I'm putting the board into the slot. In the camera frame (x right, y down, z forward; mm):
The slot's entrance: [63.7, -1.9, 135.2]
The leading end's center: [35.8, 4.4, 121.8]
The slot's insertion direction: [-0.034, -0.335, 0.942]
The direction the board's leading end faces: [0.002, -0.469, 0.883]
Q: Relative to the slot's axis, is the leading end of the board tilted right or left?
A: right

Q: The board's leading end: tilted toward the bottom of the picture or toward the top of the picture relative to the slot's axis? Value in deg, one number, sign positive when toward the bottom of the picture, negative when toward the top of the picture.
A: -8.4

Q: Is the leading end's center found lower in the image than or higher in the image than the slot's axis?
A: lower

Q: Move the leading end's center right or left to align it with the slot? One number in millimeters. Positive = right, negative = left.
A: 28.4
